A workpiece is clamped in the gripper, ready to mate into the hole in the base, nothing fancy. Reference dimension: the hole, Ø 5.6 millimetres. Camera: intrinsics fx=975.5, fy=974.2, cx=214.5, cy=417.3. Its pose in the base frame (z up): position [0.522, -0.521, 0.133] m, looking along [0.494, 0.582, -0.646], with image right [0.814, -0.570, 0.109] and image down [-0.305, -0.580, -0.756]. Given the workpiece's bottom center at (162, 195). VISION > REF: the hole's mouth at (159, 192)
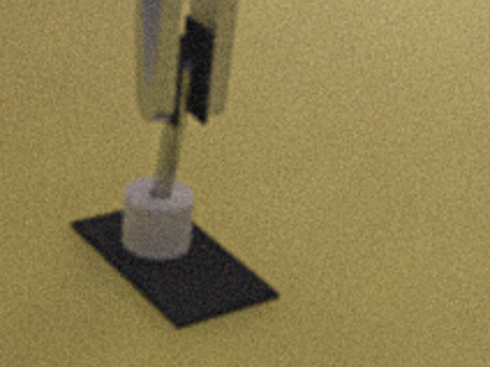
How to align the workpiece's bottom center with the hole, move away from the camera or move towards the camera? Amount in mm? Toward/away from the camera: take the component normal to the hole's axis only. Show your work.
Bottom at (162, 195), hole at (159, 192)
Gap along the axis ≈ 0.3 mm
Pushed straight in, it lands at (162, 196)
Its miss has a component of 3.5 px towards the camera
Scale that way ≈ 1.91 px/mm
Offset = 3.5 / 1.91 = 1.8 mm
So: away, 1.8 mm

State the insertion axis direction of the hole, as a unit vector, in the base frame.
[0.00, 0.00, -1.00]

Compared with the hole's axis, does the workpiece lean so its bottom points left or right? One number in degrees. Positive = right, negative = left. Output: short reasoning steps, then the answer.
Bottom at (162, 195)
30 mm back along its center line: (182, 81)
If it were straight, that would be at (172, 76)
The difference has a component of 10.2 px right
At about 4.4 px/mm, that's 10.2 / 4.4 = 2.3 mm
Its top leans asin(2.3 / 30) = 4° that way, so its bottom points left
So: -4

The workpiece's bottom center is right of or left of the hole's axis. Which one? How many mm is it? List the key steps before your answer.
Bottom at (162, 195), hole at (159, 192)
Gap along the axis ≈ 0.3 mm
Pushed straight in, it lands at (162, 196)
Its miss has a component of 2.6 px right
Scale that way ≈ 4.03 px/mm
Offset = 2.6 / 4.03 = 0.6 mm
So: right, 0.6 mm

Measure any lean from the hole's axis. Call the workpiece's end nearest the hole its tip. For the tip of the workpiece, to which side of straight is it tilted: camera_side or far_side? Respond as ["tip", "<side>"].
["tip", "far_side"]

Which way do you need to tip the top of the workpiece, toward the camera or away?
away
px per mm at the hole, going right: 4.0
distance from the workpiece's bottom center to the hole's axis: 2.0 mm
